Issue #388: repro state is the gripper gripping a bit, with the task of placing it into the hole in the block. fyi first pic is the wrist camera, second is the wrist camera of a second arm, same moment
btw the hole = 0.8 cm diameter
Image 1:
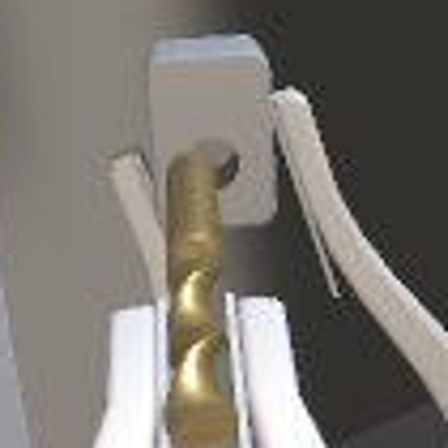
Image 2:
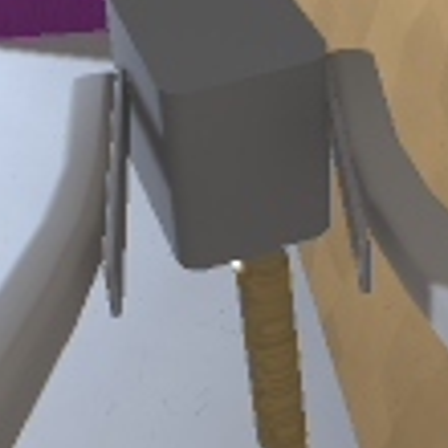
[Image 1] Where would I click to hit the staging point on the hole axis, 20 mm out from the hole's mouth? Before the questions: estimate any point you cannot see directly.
[216, 192]

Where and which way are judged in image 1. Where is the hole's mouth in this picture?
[212, 164]

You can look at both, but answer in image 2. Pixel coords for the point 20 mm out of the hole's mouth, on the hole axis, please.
[241, 319]

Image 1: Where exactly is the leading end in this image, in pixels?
[190, 175]

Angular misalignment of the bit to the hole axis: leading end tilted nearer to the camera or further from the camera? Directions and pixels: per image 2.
Further

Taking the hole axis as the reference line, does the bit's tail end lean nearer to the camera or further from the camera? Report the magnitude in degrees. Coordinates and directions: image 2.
Nearer, 6.9 degrees

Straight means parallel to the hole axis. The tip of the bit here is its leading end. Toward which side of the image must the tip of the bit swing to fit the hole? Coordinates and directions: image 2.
Right

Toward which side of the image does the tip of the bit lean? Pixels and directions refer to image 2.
Left

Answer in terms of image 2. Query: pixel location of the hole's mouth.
[232, 204]

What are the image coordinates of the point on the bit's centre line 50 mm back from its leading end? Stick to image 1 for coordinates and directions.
[198, 327]

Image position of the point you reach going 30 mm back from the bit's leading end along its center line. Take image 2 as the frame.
[280, 428]

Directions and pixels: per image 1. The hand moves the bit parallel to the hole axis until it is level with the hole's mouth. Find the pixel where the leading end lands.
[190, 161]

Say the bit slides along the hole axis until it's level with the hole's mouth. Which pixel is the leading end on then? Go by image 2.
[257, 193]

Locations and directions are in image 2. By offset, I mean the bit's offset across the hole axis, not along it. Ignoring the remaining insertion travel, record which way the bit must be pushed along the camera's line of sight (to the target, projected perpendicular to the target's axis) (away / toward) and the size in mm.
Toward, 2 mm

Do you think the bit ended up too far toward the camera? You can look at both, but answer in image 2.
No

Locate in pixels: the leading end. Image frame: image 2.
[260, 255]

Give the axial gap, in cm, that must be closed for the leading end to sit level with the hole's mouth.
1.0 cm
